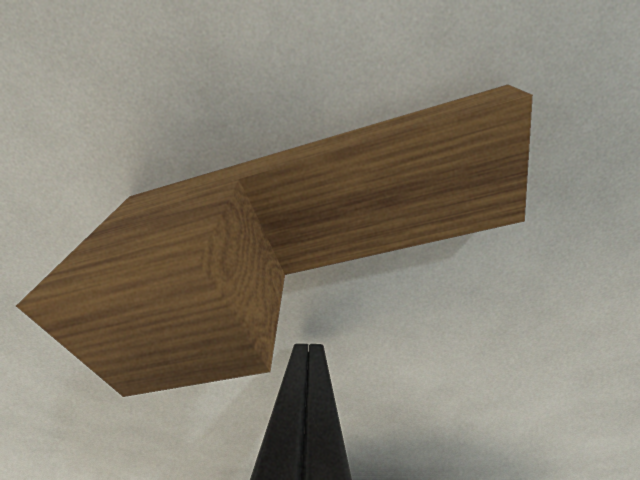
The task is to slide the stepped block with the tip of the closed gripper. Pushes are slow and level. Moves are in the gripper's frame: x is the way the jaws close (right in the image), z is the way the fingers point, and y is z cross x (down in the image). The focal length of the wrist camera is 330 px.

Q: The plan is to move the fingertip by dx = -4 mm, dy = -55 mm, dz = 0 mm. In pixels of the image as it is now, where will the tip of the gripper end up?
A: [296, 220]

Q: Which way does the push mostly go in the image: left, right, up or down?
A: up

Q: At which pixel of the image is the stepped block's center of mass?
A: [253, 245]

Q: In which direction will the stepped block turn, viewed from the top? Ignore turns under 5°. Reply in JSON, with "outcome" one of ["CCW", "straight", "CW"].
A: {"outcome": "CCW"}

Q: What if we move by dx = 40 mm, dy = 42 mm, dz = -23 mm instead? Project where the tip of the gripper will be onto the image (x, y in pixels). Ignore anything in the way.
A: [411, 472]
